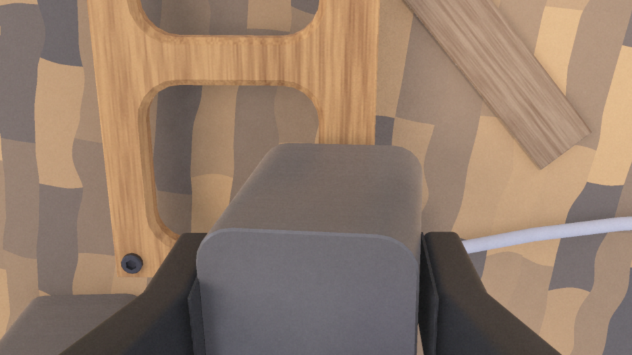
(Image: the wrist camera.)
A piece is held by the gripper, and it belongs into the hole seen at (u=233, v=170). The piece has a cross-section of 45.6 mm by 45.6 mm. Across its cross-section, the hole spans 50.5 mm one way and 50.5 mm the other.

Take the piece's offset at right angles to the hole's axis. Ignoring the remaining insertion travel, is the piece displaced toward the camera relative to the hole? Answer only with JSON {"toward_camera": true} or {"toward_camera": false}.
{"toward_camera": false}

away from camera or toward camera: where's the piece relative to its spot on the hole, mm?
away from camera, 6.4 mm

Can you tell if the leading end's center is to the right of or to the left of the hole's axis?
right

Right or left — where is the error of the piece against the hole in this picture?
Right

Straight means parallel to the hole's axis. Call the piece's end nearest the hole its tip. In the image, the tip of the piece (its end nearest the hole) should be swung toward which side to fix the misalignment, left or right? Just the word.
left

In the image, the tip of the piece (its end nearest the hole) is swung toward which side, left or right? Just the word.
right

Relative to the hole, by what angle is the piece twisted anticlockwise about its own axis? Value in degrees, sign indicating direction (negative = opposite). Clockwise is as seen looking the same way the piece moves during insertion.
2

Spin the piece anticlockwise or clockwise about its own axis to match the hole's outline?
clockwise
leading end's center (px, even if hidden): (341, 219)
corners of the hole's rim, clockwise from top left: (141, 86), (319, 87), (317, 248), (155, 246)
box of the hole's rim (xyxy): [141, 86, 319, 248]
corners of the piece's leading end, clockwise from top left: (262, 143), (421, 147), (417, 291), (269, 283)
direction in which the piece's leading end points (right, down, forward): [0.16, -0.34, 0.93]
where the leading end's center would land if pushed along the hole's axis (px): (340, 206)
